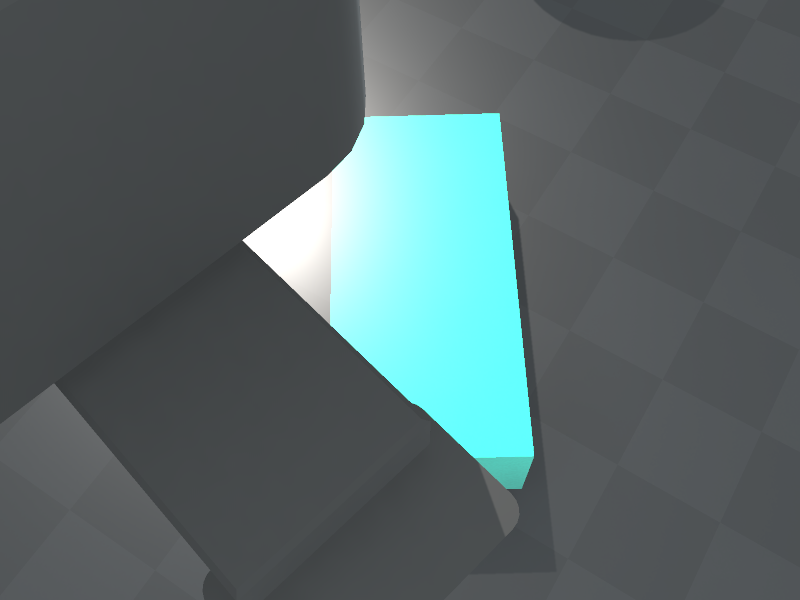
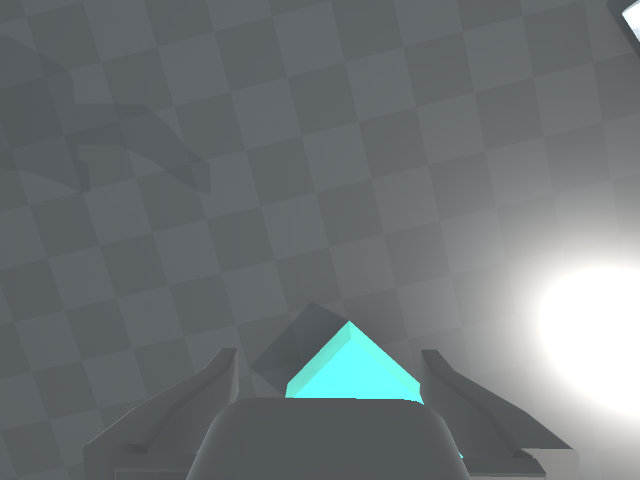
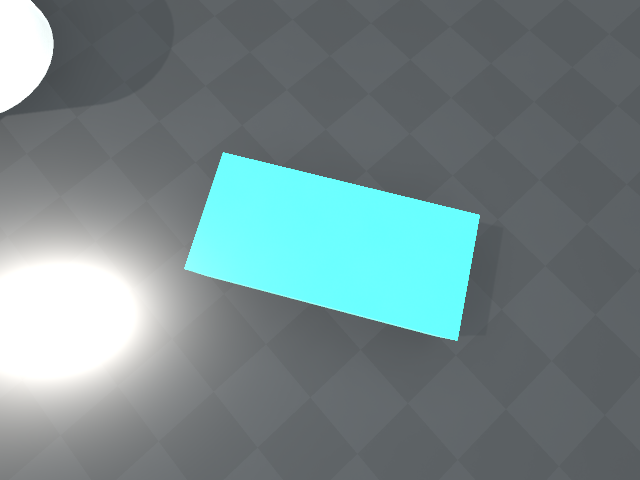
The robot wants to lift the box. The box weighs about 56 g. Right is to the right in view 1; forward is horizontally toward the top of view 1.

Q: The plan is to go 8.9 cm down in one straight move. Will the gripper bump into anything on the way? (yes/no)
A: no
